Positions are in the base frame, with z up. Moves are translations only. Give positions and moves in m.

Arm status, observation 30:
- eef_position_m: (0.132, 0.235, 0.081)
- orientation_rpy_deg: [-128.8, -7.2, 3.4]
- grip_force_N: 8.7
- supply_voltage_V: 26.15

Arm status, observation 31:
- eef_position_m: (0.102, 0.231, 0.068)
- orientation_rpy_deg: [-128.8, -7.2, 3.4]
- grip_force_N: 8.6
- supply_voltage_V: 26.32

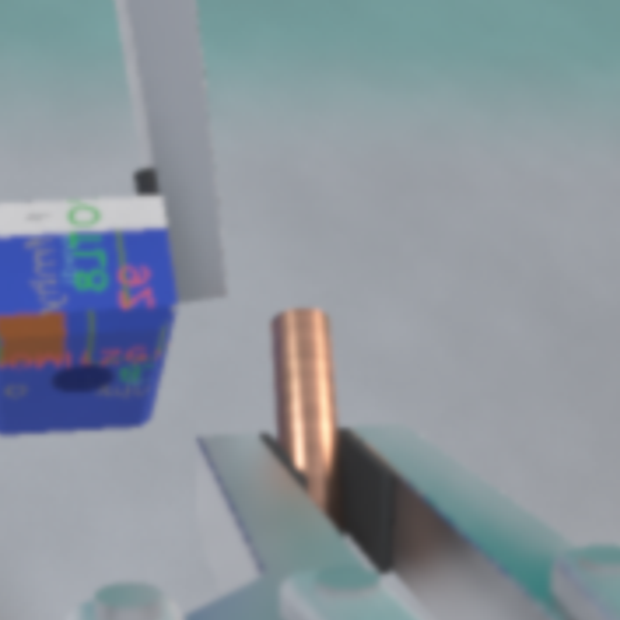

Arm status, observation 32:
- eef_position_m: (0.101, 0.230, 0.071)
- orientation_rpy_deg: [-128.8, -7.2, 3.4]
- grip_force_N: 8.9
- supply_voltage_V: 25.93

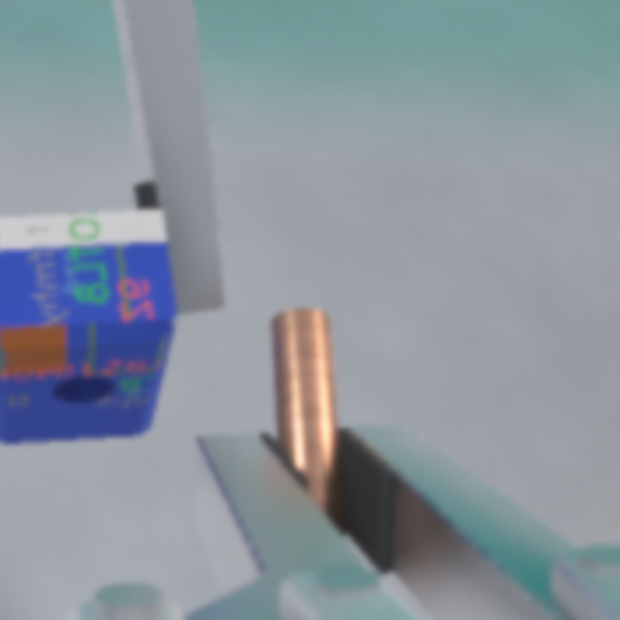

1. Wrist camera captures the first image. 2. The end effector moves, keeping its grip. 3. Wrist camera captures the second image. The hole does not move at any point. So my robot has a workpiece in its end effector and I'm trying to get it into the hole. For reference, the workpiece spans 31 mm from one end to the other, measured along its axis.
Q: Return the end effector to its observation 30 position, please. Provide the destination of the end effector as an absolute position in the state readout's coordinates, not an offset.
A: (0.132, 0.235, 0.081)
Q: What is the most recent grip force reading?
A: 8.9 N
